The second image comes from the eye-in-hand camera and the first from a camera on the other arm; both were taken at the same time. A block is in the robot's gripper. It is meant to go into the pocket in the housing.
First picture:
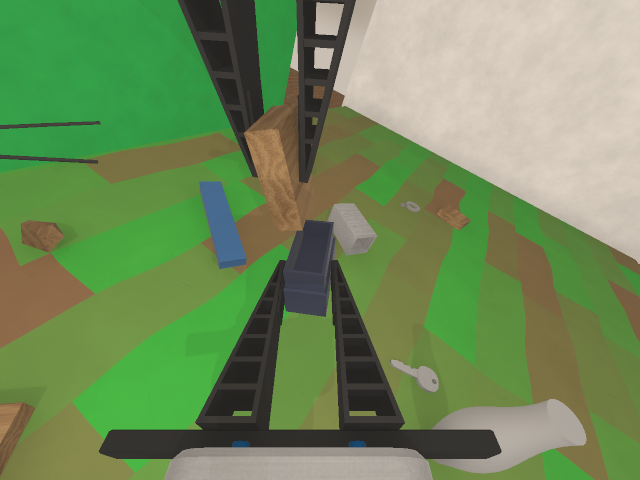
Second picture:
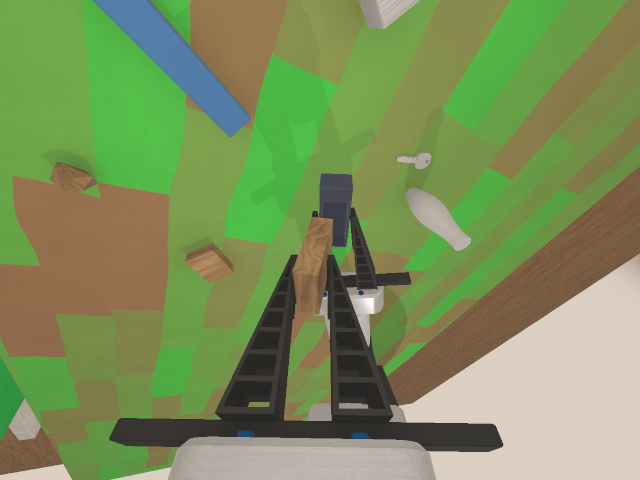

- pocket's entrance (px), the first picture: (311, 244)
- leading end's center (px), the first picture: (297, 209)
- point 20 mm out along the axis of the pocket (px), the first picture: (309, 213)
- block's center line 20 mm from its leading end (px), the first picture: (288, 172)
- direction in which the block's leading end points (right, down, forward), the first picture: [0.14, 0.75, 0.65]
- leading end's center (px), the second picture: (322, 238)
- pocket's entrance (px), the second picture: (334, 225)
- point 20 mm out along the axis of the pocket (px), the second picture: (333, 245)
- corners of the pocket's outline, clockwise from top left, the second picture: (322, 202), (348, 203), (344, 245), (322, 244)
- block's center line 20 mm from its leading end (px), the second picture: (316, 261)
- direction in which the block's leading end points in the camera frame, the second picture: [0.20, -0.65, 0.73]
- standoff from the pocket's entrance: 18.9 mm
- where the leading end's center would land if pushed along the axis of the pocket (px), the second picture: (324, 220)
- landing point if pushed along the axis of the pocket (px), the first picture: (299, 237)

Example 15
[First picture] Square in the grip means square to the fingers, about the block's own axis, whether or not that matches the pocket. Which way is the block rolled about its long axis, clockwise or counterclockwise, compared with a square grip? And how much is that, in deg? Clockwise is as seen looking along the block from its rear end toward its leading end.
0°

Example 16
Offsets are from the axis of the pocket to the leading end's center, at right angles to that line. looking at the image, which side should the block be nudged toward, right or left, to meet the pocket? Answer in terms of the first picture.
right

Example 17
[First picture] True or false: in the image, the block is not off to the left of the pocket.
False

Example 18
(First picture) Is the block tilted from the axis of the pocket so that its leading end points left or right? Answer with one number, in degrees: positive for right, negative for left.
8

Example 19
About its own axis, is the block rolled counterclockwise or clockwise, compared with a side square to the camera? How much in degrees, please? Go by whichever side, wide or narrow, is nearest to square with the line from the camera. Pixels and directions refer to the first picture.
20° clockwise

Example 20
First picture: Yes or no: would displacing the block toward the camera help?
Yes

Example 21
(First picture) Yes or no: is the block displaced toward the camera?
No

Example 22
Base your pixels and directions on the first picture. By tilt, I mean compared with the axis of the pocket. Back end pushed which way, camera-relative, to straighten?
Toward the camera.

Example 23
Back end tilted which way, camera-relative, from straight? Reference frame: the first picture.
Away from the camera.

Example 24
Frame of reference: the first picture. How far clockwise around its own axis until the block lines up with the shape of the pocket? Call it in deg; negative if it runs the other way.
1
